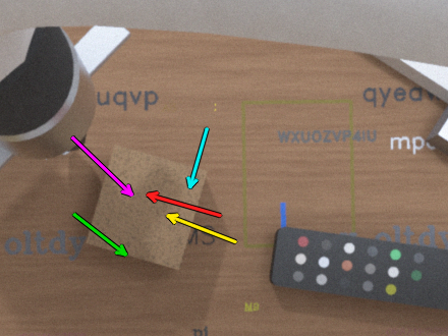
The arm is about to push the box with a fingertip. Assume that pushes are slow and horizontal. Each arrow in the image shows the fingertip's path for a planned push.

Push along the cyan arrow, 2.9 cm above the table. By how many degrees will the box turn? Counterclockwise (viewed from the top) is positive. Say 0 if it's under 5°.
-18
